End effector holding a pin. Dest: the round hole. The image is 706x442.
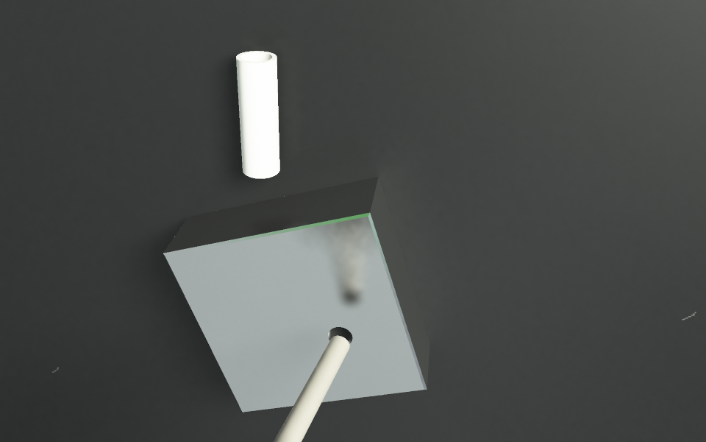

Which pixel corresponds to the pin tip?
[340, 344]

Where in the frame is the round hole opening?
[340, 336]

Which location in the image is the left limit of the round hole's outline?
[328, 334]

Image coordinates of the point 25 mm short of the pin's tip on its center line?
[299, 419]

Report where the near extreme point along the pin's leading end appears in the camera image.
[341, 336]

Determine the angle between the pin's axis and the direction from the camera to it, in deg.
44°

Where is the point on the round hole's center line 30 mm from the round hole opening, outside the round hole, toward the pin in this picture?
[318, 426]

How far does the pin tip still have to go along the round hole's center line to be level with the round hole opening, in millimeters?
9.3 mm

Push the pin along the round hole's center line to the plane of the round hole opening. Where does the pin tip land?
[345, 319]

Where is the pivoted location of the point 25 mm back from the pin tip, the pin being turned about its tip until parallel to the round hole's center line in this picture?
[321, 423]

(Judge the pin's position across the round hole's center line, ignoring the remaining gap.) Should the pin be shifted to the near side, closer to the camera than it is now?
No

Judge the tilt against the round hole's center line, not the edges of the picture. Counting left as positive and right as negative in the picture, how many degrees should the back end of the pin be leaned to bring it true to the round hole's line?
-11°
